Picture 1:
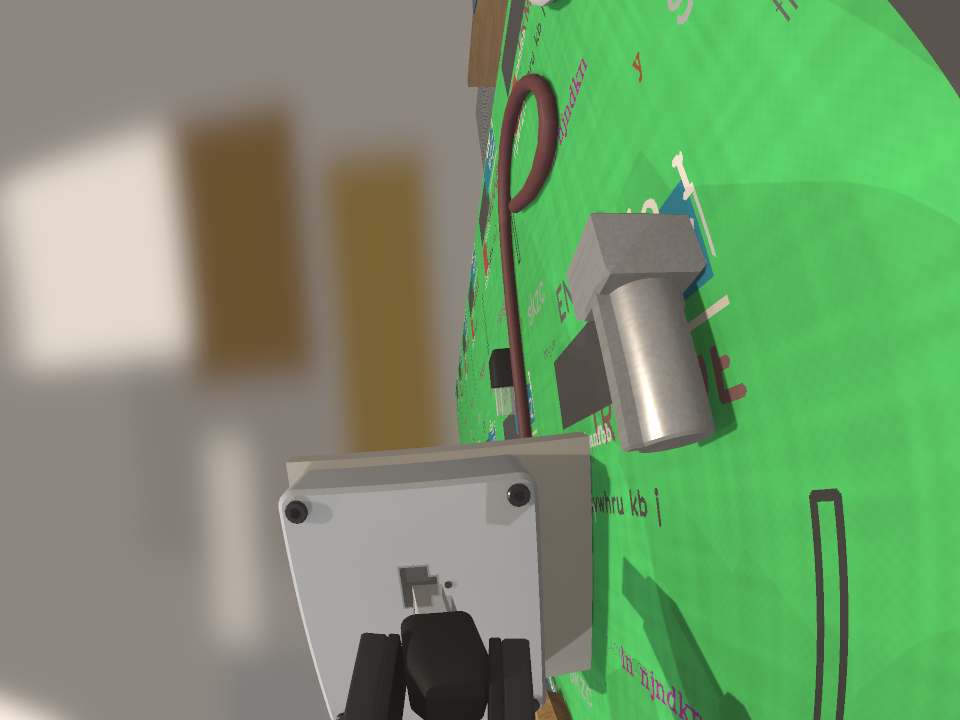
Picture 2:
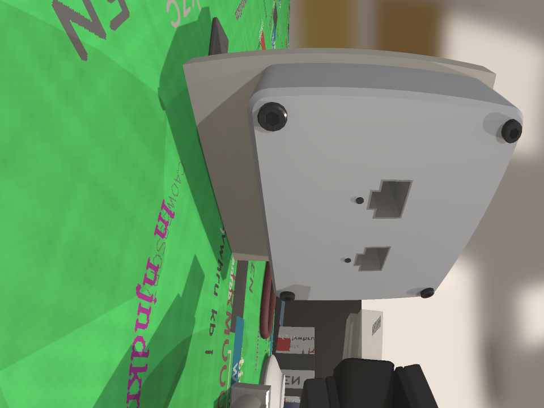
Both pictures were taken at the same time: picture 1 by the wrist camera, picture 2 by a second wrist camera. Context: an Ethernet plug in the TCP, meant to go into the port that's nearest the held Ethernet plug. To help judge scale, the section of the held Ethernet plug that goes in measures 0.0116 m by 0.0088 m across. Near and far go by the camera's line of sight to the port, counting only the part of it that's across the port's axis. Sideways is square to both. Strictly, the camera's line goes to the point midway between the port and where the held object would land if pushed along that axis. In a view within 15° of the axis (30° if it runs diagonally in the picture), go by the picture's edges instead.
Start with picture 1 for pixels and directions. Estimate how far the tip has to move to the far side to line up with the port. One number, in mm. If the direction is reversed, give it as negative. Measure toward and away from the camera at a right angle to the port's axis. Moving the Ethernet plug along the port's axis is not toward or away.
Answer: 5.2
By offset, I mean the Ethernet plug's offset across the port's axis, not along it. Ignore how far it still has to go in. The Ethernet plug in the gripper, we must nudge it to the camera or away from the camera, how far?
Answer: Away from the camera, 5.2 mm.
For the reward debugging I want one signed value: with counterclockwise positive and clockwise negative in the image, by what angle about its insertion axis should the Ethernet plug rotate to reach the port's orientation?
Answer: 5°
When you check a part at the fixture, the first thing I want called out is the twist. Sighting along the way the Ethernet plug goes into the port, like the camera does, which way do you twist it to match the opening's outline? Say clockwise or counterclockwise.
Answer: counterclockwise
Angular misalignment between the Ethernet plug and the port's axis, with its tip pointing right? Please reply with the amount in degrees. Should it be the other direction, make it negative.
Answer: -7
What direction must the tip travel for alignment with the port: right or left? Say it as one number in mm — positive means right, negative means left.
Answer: -3.0
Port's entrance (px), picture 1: (415, 587)
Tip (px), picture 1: (427, 605)
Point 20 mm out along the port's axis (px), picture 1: (414, 627)
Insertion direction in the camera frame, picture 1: [-0.10, -0.04, 0.99]
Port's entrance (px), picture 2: (374, 259)
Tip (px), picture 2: (366, 318)
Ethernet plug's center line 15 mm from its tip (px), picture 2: (363, 365)
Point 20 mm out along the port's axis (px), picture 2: (382, 316)
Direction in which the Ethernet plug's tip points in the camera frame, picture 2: [0.21, -0.67, 0.71]
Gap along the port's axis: 18.3 mm
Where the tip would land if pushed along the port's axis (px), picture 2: (360, 268)
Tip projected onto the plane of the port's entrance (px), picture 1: (427, 570)
